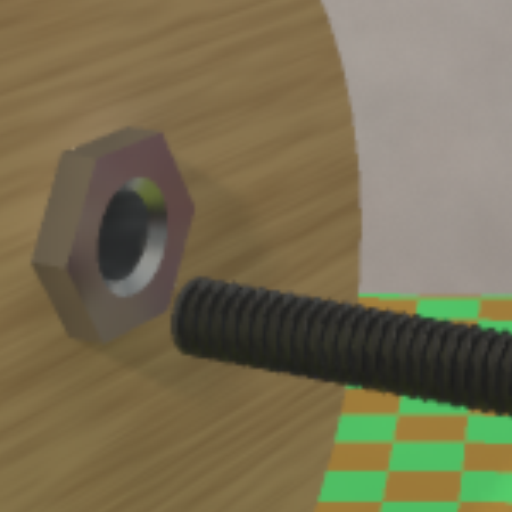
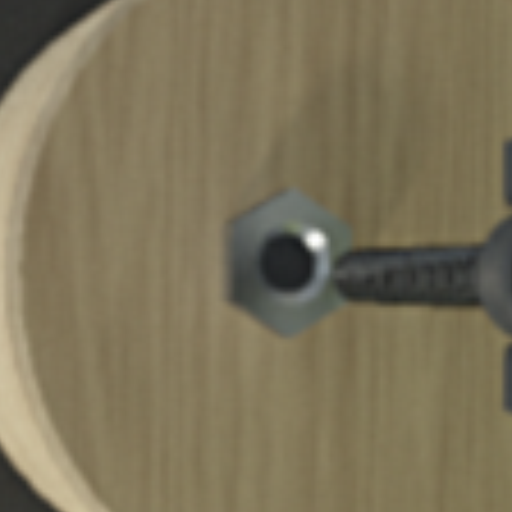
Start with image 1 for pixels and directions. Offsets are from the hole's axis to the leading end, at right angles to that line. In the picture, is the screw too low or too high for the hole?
It's too low in the picture.

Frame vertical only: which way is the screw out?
Toward the bottom
